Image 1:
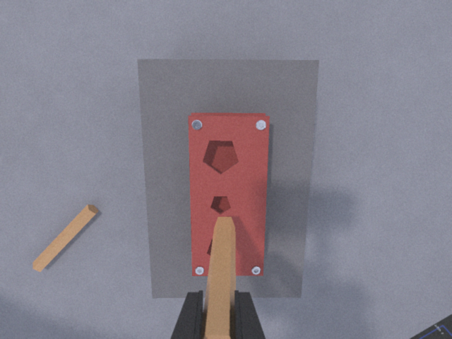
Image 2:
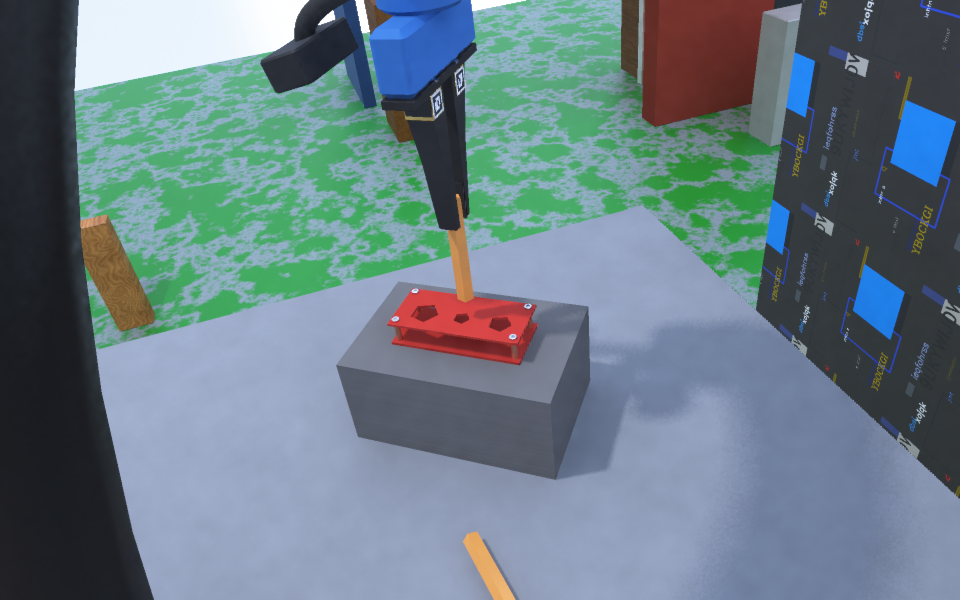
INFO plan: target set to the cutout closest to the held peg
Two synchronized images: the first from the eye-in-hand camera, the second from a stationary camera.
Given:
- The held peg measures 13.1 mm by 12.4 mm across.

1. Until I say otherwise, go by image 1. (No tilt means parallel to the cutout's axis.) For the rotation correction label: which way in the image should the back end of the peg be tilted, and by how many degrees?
Right, 2°
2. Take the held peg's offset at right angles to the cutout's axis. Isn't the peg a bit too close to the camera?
No
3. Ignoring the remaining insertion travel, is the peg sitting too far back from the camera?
Yes.
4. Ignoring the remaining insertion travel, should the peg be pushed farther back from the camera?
No.
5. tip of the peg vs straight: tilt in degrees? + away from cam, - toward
-2°
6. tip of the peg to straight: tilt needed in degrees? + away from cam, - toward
+2°
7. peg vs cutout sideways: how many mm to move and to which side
2.6 mm, left
